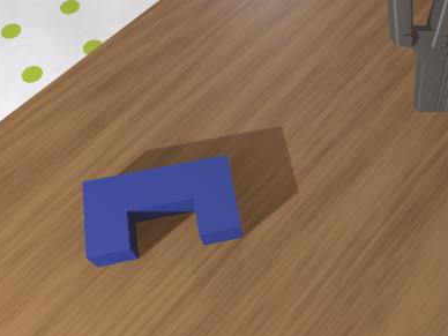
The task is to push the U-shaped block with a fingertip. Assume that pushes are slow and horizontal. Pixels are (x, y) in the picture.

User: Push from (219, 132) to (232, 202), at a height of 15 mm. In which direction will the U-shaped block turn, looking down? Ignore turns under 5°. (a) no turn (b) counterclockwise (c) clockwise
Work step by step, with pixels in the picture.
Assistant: In the picture, it goes mostly down.
The center of mass is at (162, 204).
The push's line passes right of the center of mass.
Pushing down, right of the center of mass, turns it clockwise.
Answer: c
